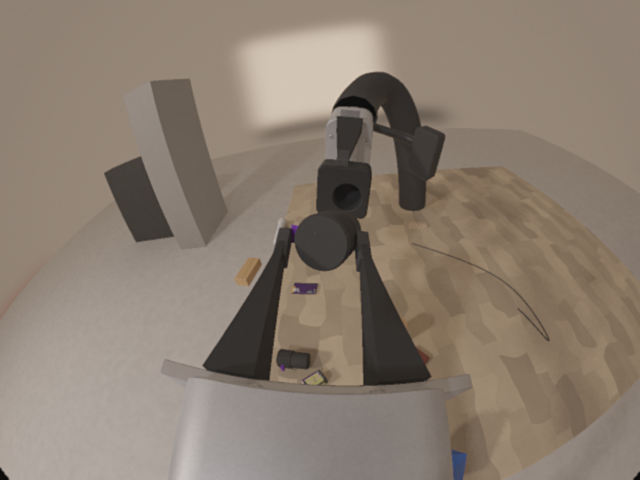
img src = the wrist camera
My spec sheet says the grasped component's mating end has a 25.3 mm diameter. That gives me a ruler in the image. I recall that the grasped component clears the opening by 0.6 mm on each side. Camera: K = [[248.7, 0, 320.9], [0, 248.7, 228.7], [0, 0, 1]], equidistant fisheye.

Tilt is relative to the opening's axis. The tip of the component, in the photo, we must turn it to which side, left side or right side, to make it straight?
left

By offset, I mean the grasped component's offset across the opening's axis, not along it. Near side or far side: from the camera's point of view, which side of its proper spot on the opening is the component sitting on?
Near side

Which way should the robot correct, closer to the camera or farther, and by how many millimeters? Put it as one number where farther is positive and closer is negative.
+3.2 mm

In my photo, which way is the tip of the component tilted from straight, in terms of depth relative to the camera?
Away from the camera

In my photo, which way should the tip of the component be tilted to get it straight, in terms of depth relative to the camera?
Toward the camera

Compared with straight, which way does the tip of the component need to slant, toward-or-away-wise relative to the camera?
Toward the camera
